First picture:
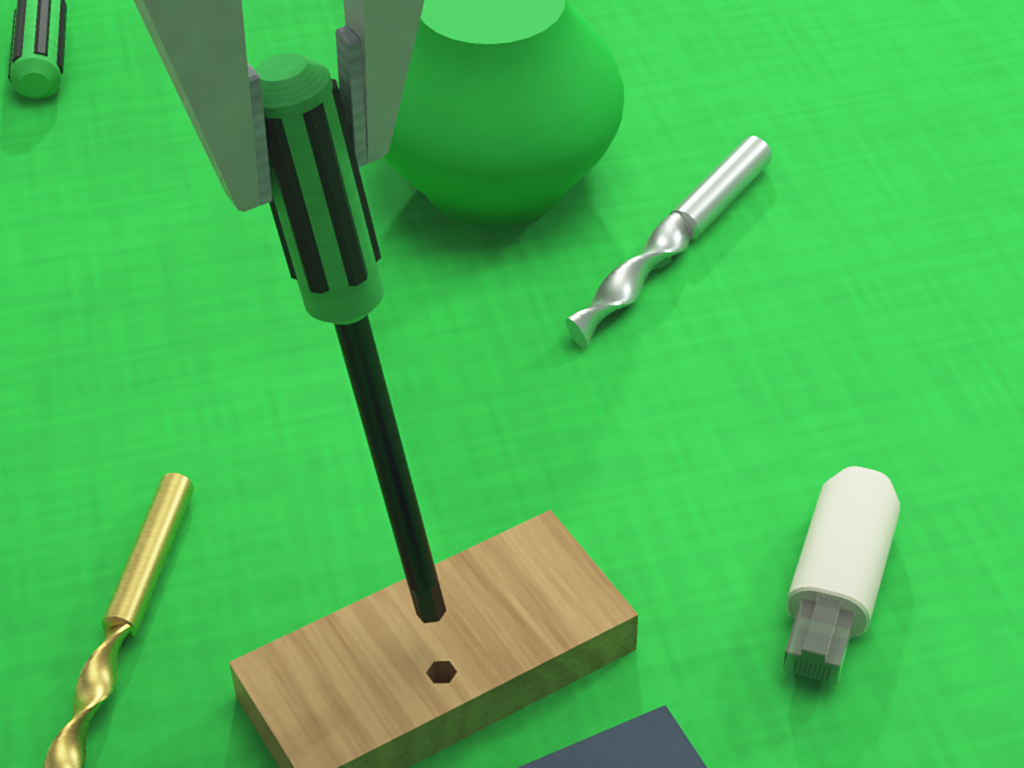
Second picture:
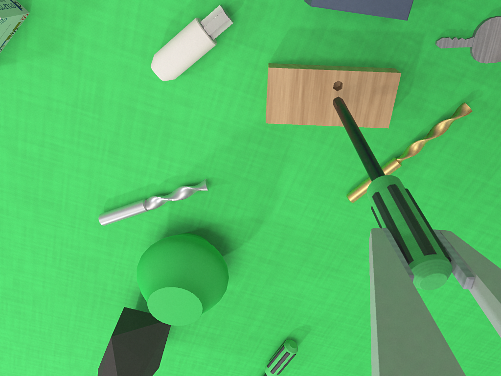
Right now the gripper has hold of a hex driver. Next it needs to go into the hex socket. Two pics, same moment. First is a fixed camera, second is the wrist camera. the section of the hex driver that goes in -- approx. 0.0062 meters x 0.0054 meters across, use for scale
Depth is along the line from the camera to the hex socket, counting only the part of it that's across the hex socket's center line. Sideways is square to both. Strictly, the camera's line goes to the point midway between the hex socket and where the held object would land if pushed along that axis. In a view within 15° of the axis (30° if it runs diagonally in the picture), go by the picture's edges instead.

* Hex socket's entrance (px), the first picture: [441, 672]
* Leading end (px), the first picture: [431, 613]
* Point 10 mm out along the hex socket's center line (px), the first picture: [439, 642]
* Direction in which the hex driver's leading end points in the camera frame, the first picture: [0.16, 0.75, 0.64]
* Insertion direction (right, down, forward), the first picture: [0.02, 0.71, 0.70]
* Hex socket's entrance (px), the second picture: [338, 85]
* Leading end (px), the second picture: [337, 101]
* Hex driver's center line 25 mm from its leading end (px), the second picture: [348, 121]
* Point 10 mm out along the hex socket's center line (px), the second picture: [341, 90]
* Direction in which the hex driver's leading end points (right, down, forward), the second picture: [-0.06, -0.62, 0.78]
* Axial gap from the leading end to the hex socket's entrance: 0.0120 m
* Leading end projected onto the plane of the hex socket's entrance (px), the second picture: [334, 95]
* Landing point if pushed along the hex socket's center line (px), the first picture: [434, 649]
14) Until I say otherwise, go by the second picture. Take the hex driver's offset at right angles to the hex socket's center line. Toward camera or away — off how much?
3.6 mm away from the camera.
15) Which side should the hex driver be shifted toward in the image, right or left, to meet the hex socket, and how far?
Right, 4.7 mm
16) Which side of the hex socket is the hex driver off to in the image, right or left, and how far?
Left, 4.7 mm
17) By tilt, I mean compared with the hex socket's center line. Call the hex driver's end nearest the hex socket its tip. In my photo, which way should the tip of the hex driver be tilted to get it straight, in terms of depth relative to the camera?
Away from the camera
